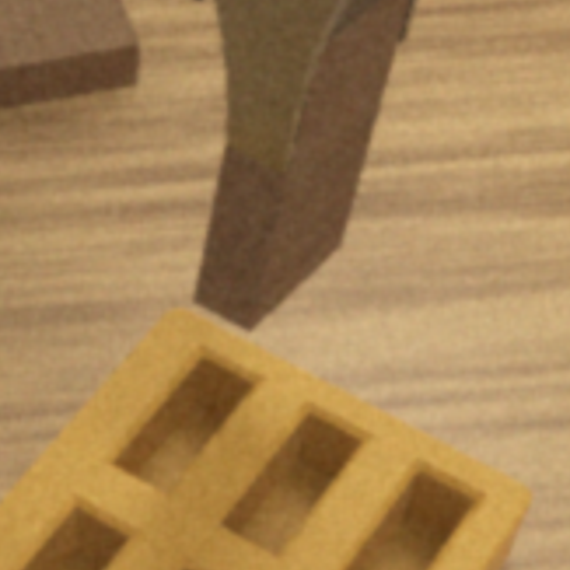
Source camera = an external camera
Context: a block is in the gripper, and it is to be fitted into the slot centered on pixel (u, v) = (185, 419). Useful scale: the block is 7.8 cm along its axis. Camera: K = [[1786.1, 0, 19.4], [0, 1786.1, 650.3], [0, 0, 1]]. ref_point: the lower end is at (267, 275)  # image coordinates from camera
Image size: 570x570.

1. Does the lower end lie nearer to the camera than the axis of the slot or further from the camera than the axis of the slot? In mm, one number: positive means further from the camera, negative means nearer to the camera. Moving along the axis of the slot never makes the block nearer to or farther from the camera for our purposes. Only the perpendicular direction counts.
13.1
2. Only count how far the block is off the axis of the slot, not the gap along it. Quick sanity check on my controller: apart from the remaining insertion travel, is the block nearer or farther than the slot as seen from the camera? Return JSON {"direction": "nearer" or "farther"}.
{"direction": "farther"}
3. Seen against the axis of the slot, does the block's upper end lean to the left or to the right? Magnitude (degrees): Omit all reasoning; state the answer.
right, 3.8°
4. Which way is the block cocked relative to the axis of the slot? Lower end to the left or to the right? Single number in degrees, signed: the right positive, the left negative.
-3.8
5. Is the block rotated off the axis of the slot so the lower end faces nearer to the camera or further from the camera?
nearer
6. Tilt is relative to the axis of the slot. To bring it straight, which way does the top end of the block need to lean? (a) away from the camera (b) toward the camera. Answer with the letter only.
b
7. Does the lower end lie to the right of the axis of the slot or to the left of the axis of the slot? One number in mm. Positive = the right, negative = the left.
16.2
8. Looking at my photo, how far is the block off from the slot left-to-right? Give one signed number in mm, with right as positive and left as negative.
+16.2 mm
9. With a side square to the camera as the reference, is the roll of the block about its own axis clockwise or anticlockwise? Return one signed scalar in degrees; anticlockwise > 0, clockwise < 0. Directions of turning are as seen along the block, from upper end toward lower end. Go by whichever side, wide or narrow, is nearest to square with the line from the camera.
-22.4
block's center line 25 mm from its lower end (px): (287, 194)
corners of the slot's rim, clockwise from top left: (203, 351), (257, 379), (166, 490), (111, 459)
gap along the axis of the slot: 45.7 mm
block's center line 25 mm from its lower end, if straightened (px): (279, 204)
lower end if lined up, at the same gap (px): (198, 306)
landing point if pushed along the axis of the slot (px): (248, 390)
